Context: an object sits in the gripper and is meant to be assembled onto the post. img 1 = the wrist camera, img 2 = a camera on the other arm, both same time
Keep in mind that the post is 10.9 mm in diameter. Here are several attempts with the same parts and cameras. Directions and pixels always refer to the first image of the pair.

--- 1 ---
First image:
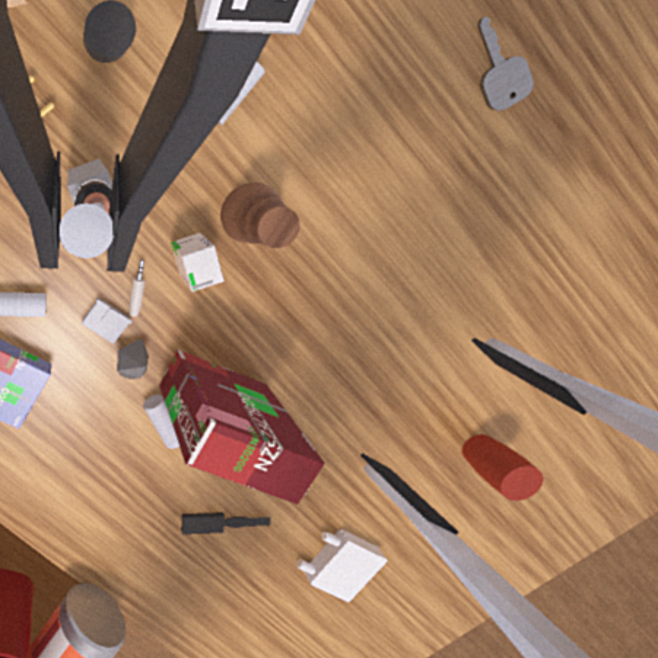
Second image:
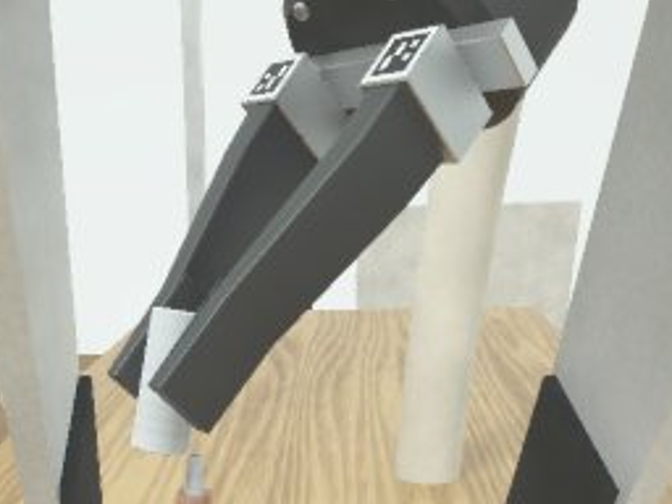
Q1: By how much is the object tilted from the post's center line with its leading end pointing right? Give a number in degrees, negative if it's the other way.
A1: -3
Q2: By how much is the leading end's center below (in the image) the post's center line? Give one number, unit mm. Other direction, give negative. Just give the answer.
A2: 7.7
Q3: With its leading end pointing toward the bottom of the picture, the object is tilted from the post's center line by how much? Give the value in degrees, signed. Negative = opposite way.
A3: 10
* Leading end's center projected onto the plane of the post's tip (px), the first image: [81, 233]
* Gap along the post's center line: 1.5 mm

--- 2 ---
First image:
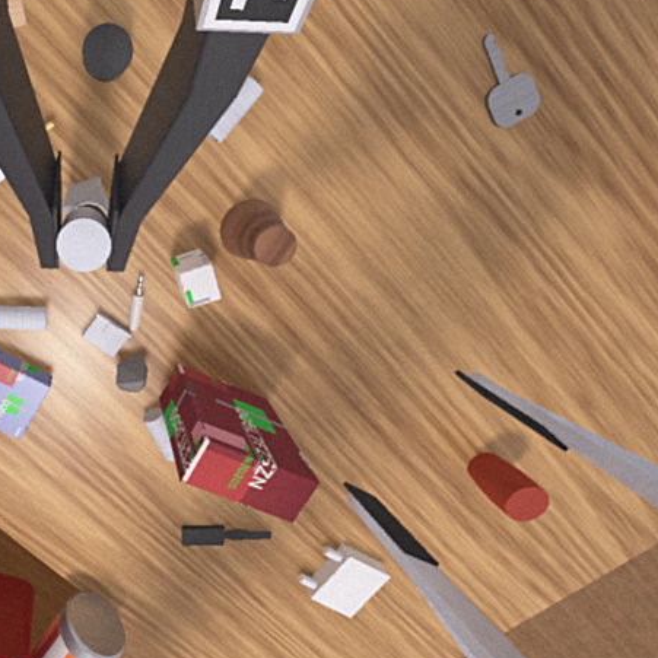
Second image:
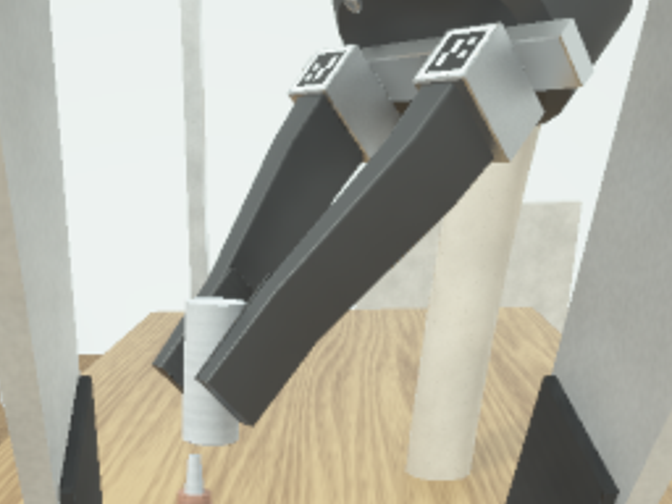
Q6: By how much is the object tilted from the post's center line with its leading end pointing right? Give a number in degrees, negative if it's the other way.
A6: -2
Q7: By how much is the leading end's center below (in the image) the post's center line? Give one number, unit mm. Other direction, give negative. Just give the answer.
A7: -5.4
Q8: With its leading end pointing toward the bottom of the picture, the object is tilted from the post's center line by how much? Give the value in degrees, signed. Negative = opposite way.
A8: 0
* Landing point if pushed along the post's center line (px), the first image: [84, 227]
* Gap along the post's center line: 3.7 mm
